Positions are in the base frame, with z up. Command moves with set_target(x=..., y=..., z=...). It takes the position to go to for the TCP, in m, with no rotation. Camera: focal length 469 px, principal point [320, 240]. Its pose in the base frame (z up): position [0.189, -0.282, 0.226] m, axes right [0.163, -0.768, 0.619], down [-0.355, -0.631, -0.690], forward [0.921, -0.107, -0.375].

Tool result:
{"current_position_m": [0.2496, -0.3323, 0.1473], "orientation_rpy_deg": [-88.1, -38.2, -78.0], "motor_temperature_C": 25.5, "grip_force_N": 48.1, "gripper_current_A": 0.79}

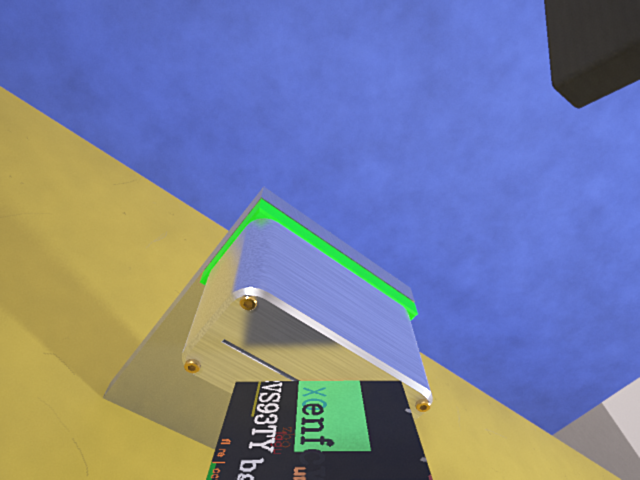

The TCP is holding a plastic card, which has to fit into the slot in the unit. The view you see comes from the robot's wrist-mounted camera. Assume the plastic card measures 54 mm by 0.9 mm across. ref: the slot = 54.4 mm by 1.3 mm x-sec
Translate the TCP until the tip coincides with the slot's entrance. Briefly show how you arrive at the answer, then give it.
Now at [0.2496, -0.3323, 0.1473]
Move by [0.0075, 0.0058, -0.0113]
x: 0.2496 + 0.0075 = 0.2571
y: -0.3323 + 0.0058 = -0.3265
z: 0.1473 - 0.0113 = 0.1360
Answer: set_target(x=0.2571, y=-0.3265, z=0.1360)
